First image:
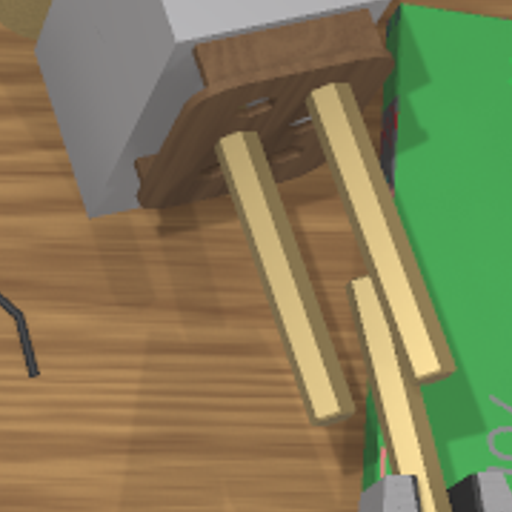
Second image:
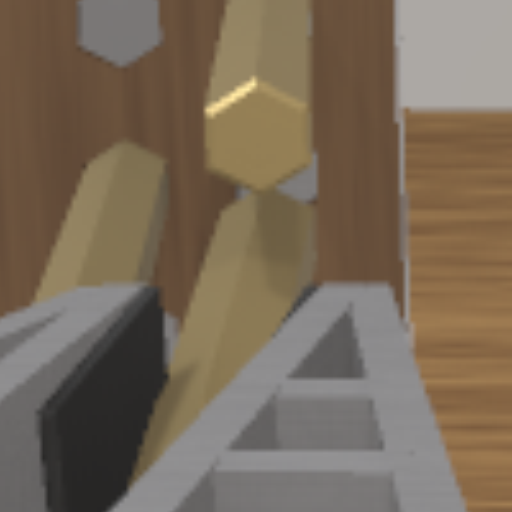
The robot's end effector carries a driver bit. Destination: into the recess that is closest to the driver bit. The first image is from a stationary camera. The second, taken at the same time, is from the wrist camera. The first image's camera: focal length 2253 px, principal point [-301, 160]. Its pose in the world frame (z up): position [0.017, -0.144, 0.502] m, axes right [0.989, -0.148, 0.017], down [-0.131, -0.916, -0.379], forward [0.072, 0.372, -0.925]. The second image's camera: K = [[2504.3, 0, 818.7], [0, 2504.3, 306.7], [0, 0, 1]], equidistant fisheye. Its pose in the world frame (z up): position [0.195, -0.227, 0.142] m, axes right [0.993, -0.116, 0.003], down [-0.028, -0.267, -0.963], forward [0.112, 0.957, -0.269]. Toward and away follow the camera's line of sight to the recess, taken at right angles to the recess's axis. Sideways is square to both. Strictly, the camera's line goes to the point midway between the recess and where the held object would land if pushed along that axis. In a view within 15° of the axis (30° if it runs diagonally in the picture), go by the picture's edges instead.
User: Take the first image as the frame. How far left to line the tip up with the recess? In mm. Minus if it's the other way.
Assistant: 1.0

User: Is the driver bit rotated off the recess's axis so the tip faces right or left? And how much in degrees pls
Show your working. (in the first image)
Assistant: Tip at [367, 278]
30 mm back along its center line: [405, 429]
If it were straight, that would be at [420, 424]
The difference has a component of 16.0 px left
At about 5.46 px/mm, that's 16.0 / 5.46 = 2.9 mm
Its tail end leans asin(2.9 / 30) = 6° that way, so its tip points right
=> right, 6°

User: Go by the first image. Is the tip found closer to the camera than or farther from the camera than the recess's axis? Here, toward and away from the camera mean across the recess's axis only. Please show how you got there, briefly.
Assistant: The first image: tip at [367, 278], recess at [305, 124]
The second image: tip at [269, 232], recess at [276, 178]
Let g be the gap along the axis, d the offset away from the first image's camera, and s the offset to the right in the first image
s ≈ 1.0 mm
In the first image it looks 32.0 mm out along the axis: 0.95 g + 0.31 d = 32.0
In the second image it looks 4.6 mm out along the axis: 0.21 g + 0.87 d - 0.45 s = 4.6
Solving: g = 34.5 mm, d = -2.5 mm
=> closer

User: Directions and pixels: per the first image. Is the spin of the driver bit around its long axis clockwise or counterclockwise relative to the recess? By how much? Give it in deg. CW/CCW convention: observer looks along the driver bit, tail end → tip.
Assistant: 0°

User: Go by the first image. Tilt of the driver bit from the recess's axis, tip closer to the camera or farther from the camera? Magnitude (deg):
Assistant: closer, 2°
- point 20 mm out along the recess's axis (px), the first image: [338, 215]
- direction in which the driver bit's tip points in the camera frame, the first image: [-0.15, -0.94, 0.31]
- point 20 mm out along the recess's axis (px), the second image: [274, 226]
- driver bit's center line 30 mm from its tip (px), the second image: [235, 358]
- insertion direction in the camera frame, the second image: [-0.20, -0.26, 0.94]
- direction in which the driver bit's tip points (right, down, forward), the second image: [-0.12, -0.33, 0.93]
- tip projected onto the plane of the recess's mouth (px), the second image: [274, 149]
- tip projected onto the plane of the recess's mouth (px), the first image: [308, 119]
